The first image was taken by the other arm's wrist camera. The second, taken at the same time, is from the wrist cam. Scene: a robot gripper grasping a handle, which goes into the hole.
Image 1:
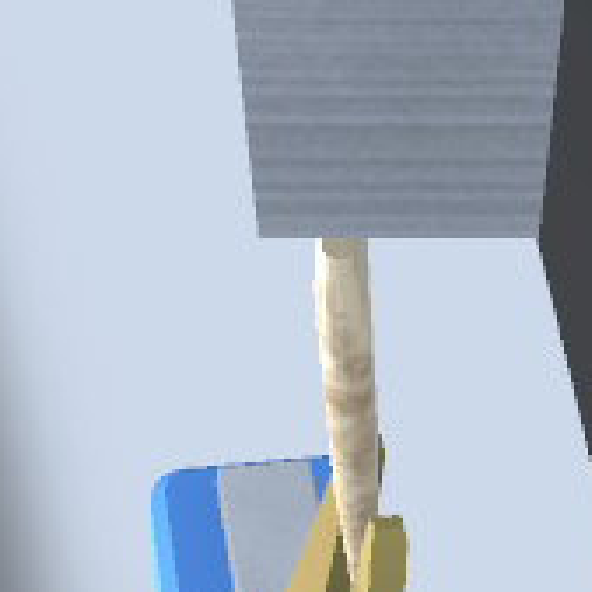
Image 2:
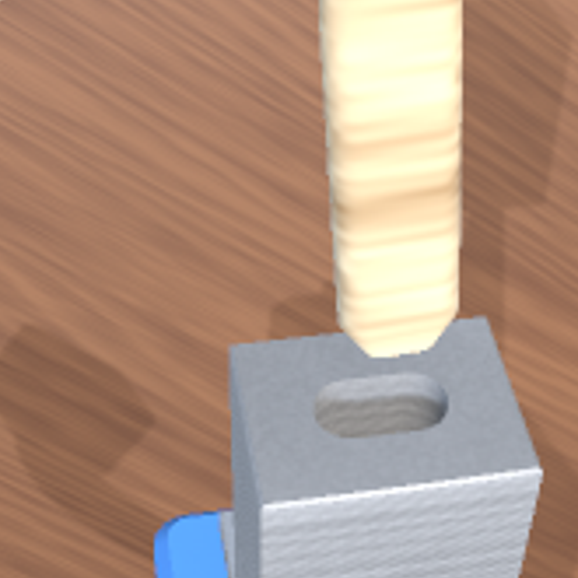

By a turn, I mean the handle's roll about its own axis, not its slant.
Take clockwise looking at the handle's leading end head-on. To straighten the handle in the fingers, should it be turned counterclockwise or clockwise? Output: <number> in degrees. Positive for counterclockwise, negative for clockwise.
+12
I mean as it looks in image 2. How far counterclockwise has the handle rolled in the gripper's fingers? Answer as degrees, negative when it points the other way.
+12
